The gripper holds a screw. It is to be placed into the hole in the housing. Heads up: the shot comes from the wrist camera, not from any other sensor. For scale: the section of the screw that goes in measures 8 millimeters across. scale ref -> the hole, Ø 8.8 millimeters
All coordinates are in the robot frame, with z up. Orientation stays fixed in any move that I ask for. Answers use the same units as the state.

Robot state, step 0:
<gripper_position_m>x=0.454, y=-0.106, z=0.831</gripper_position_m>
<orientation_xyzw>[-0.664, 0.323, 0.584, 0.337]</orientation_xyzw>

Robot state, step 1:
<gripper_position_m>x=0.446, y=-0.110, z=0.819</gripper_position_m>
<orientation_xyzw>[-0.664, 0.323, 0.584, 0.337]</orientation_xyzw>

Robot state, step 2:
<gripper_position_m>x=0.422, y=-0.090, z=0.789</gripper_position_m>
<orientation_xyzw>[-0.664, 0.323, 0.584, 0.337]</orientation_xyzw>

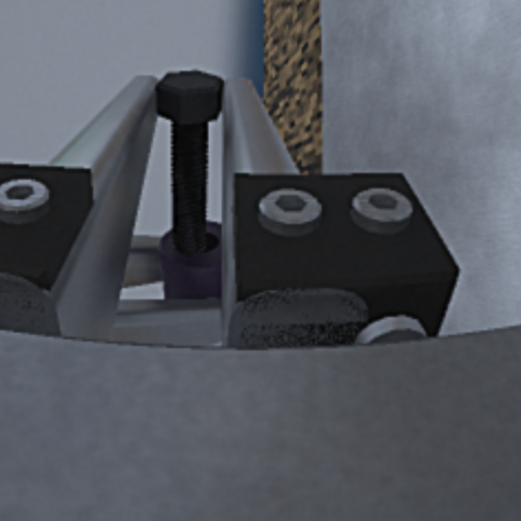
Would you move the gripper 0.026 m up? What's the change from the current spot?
x=0.000, y=0.000, z=0.026

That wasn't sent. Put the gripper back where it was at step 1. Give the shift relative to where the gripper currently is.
x=0.024, y=-0.020, z=0.030
